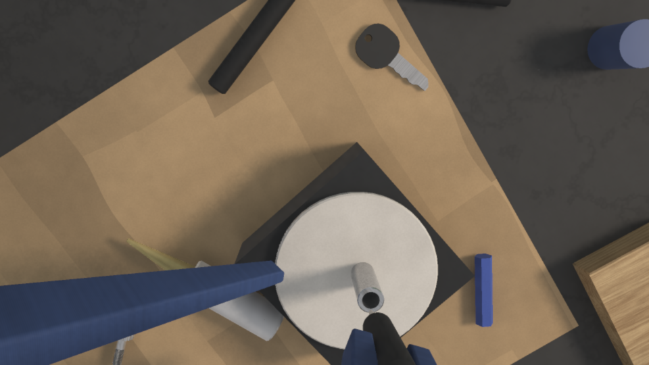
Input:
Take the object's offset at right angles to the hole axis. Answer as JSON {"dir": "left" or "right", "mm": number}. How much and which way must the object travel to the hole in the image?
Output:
{"dir": "right", "mm": 1.4}
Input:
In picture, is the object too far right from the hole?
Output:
No
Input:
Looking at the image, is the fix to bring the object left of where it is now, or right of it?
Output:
The fix is to bring it right.
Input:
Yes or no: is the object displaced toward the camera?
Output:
No
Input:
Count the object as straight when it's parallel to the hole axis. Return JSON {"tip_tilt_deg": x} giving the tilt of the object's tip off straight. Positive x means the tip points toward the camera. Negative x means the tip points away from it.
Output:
{"tip_tilt_deg": -12}
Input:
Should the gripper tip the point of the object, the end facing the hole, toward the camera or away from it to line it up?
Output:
Toward the camera
